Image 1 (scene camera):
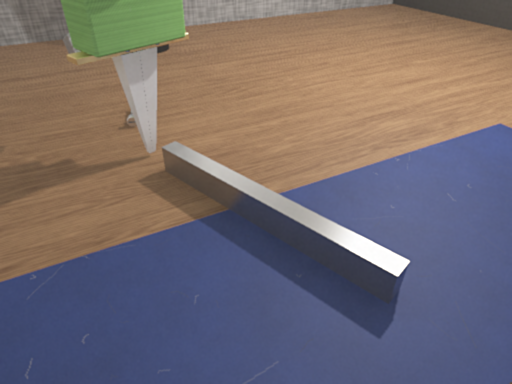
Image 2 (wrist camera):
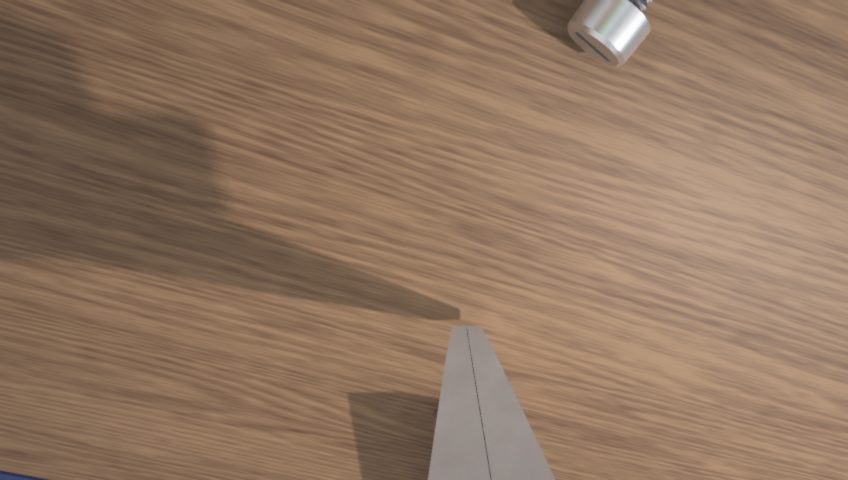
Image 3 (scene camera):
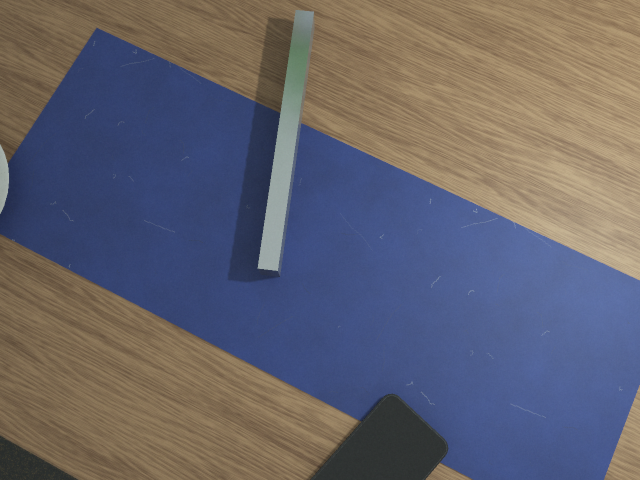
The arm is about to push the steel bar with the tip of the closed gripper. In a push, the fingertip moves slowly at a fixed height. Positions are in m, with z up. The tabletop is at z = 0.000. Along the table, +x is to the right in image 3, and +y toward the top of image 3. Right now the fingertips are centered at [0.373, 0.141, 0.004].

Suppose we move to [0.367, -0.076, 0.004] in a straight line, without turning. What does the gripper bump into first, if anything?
The steel bar
